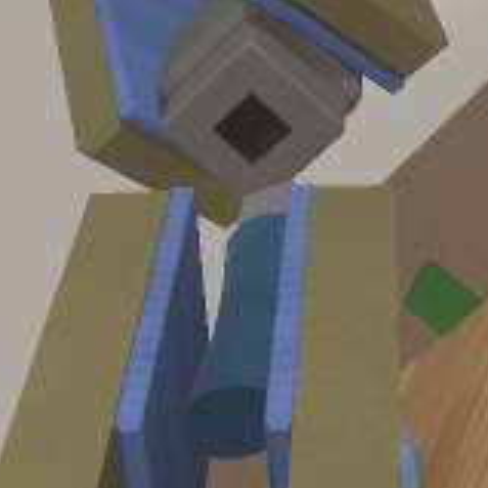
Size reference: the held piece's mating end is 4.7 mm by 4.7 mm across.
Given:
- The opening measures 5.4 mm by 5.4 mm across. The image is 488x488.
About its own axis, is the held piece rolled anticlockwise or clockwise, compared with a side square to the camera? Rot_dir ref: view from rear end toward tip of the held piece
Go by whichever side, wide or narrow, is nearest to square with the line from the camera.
Anticlockwise

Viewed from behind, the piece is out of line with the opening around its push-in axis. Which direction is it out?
Clockwise

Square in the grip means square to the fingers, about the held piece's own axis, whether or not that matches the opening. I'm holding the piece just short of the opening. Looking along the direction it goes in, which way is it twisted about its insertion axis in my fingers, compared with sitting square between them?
Counterclockwise

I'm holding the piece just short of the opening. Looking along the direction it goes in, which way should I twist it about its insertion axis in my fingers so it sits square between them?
Clockwise

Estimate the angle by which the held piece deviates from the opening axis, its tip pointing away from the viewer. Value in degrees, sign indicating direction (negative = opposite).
-2.6

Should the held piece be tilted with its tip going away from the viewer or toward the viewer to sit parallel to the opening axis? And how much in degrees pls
2.6° away

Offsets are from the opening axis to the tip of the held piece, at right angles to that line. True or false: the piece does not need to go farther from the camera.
True

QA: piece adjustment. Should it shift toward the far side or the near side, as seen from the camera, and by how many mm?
Near side, 2 mm

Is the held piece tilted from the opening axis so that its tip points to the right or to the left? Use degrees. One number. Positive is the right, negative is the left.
2.7
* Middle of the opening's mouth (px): (252, 129)
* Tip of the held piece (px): (280, 208)
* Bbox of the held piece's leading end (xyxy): [244, 177, 315, 238]
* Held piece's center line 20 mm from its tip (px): (252, 335)
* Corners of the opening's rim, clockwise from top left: (211, 129), (251, 91), (293, 129), (253, 166)
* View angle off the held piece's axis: 30.0°
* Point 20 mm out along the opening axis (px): (235, 230)
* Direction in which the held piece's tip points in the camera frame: [0.06, -0.57, 0.82]
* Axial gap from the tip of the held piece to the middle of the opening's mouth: 11 mm
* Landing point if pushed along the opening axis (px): (286, 157)
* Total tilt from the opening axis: 3.7°
